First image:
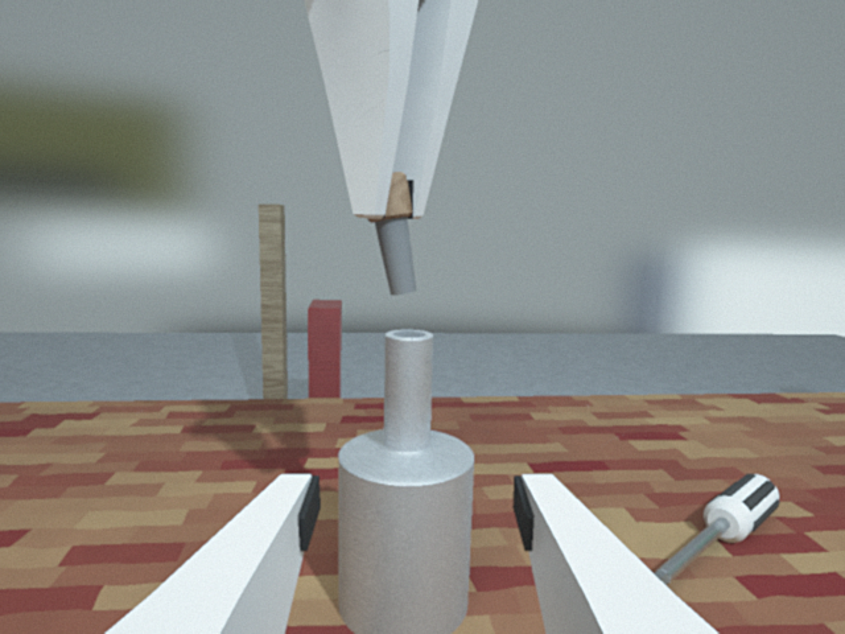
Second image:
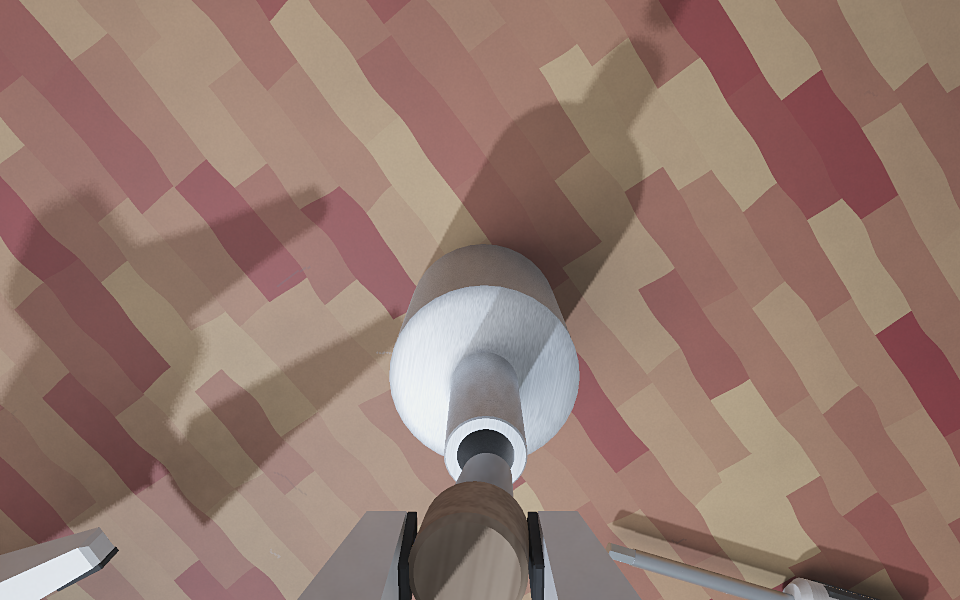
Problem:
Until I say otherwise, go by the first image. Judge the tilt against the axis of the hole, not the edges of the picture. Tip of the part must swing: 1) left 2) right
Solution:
1

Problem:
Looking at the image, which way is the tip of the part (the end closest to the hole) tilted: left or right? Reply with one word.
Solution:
right

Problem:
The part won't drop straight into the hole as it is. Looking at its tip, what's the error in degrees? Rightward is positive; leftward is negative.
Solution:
+11°

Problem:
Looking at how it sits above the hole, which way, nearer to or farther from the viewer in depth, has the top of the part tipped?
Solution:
Away from the viewer

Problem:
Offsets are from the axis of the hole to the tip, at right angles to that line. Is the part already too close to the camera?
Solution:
No

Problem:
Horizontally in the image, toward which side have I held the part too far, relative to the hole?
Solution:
The left.
